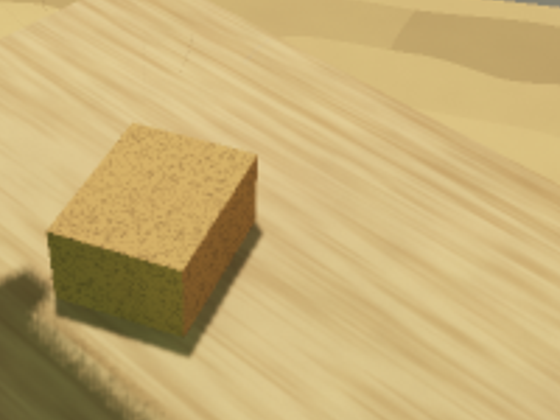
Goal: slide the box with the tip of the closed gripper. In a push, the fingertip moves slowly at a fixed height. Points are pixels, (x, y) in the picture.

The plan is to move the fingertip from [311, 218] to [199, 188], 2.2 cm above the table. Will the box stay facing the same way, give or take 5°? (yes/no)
no
